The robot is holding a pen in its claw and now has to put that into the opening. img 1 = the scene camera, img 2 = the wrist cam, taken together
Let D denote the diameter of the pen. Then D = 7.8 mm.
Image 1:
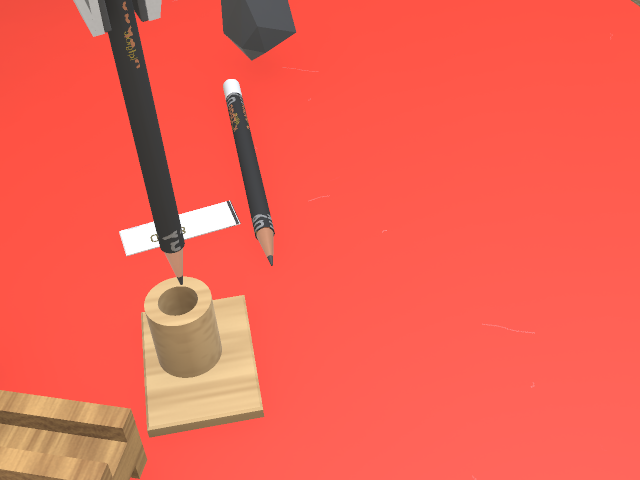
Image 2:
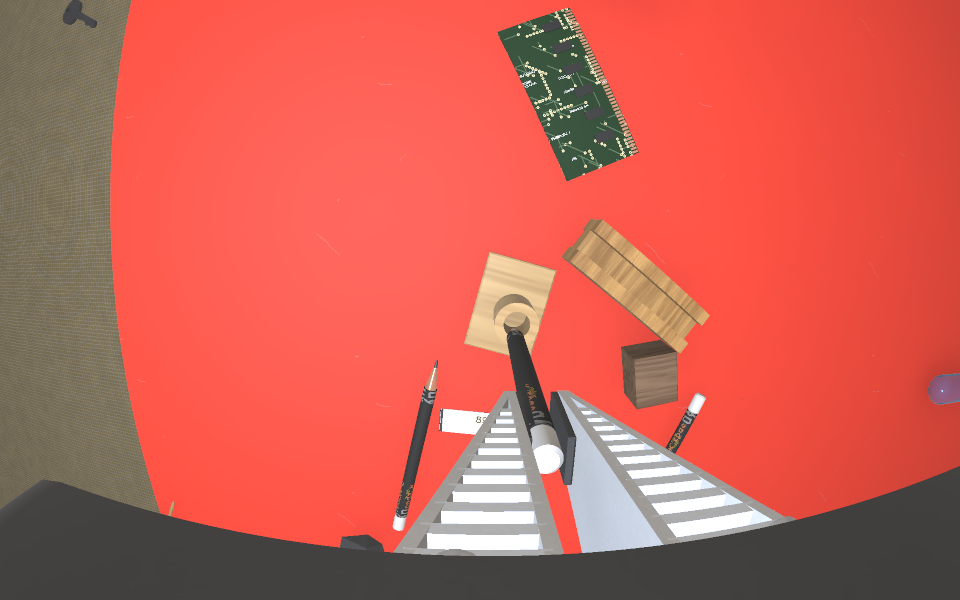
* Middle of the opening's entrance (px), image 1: (177, 300)
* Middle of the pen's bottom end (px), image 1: (181, 284)
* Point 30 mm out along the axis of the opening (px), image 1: (161, 233)
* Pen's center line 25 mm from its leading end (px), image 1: (168, 227)
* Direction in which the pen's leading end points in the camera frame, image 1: [0.07, 0.73, 0.68]
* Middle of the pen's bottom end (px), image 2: (512, 328)
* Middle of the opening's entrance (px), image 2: (516, 324)
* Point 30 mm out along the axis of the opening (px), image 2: (521, 341)
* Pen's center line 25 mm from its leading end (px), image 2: (516, 342)
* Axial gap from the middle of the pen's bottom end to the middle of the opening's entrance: 6.1 mm
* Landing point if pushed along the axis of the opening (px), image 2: (511, 325)
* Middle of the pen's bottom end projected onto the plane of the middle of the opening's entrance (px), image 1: (184, 297)
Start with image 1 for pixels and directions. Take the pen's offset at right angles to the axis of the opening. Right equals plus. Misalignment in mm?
2.4 mm
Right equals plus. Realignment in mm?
-2.4 mm
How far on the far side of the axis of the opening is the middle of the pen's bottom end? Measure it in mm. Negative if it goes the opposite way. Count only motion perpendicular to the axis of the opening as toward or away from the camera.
0.8
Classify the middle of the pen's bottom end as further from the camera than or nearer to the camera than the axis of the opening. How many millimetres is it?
0.8 mm further
